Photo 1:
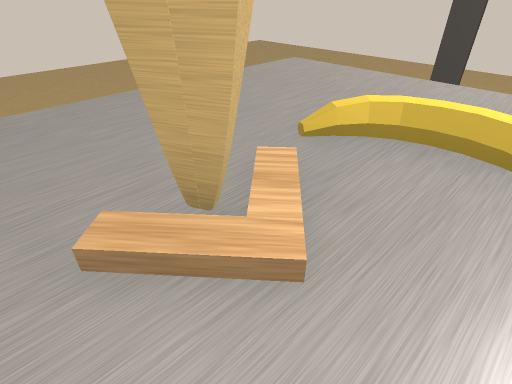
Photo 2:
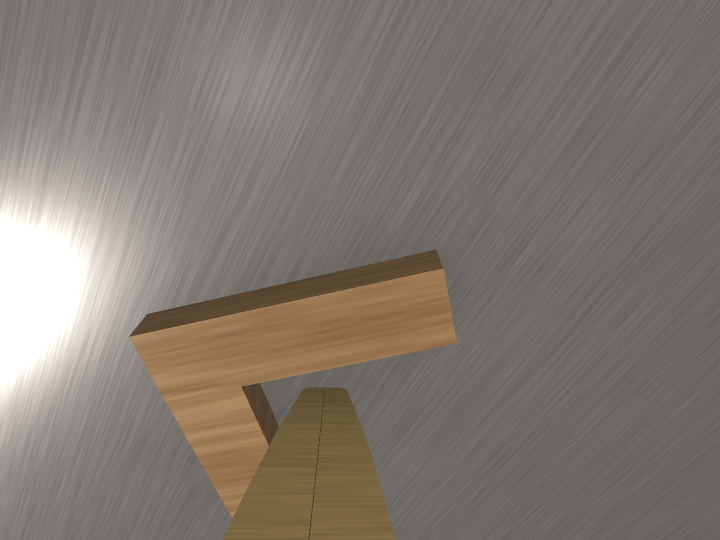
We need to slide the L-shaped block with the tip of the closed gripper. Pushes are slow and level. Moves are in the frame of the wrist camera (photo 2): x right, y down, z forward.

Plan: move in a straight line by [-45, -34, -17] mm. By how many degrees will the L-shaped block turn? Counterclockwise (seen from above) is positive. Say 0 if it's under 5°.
24

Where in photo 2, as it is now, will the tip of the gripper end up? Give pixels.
[159, 289]

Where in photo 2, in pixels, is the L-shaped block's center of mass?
[273, 391]

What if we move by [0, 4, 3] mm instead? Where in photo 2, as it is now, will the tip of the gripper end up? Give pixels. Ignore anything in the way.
[326, 403]

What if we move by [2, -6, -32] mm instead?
[321, 405]

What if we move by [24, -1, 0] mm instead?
[401, 390]
